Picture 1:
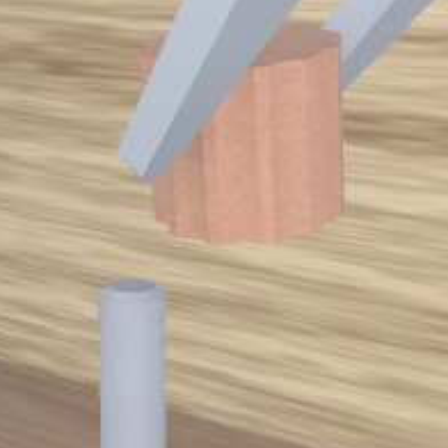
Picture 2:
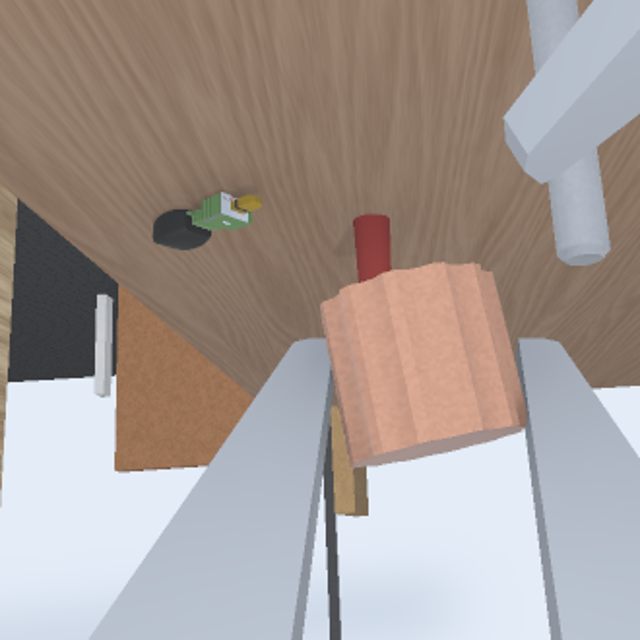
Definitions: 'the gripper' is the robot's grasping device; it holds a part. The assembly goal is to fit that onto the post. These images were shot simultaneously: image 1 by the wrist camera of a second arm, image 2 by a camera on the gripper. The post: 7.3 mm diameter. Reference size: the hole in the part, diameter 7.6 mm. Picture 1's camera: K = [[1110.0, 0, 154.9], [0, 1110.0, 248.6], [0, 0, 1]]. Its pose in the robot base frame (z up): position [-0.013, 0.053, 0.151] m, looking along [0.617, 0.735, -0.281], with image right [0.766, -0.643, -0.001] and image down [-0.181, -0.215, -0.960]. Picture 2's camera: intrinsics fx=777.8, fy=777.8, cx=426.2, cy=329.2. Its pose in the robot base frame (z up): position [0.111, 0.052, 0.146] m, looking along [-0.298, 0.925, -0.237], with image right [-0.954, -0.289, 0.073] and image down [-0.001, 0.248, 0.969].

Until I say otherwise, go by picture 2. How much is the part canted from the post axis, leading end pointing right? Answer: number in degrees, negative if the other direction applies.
-8
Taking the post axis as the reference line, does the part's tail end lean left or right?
Right
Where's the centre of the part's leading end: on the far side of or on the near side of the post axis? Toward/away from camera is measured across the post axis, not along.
Near side
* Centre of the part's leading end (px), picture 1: (249, 208)
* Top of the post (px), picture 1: (131, 285)
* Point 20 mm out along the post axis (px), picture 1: (130, 101)
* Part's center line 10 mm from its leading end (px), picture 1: (245, 131)
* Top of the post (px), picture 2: (584, 260)
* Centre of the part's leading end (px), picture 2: (406, 295)
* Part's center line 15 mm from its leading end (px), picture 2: (430, 403)
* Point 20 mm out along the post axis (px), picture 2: (602, 404)
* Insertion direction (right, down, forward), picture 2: [-0.07, -0.97, 0.24]
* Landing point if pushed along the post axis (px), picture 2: (404, 270)
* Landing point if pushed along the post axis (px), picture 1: (248, 235)
